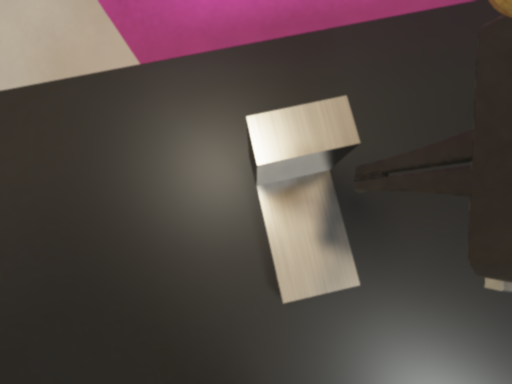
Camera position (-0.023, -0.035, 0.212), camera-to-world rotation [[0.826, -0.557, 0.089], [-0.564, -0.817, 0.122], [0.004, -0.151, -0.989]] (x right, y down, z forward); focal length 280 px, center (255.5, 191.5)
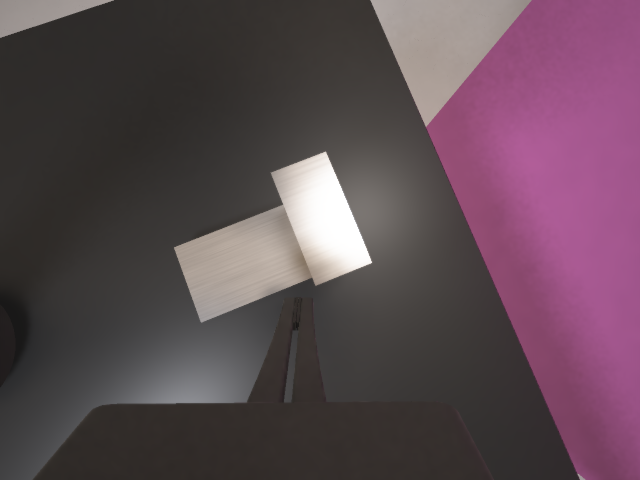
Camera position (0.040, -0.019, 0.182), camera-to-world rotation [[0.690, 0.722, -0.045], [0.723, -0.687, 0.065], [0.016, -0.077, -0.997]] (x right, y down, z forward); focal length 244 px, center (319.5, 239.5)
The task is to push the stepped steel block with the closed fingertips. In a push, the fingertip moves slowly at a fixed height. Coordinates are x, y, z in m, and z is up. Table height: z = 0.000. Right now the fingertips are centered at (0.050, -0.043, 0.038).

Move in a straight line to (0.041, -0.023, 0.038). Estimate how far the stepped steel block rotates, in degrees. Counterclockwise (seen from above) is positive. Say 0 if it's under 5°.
9

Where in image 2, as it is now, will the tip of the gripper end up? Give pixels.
(312, 265)

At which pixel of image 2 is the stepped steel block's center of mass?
(290, 241)

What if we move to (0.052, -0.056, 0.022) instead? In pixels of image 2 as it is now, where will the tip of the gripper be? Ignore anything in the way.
(288, 312)

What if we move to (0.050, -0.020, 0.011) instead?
(325, 270)

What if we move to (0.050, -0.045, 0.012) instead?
(299, 296)

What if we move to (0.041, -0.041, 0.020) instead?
(293, 283)

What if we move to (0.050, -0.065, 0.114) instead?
(218, 407)

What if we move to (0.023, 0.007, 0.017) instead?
(326, 214)

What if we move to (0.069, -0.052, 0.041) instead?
(309, 337)
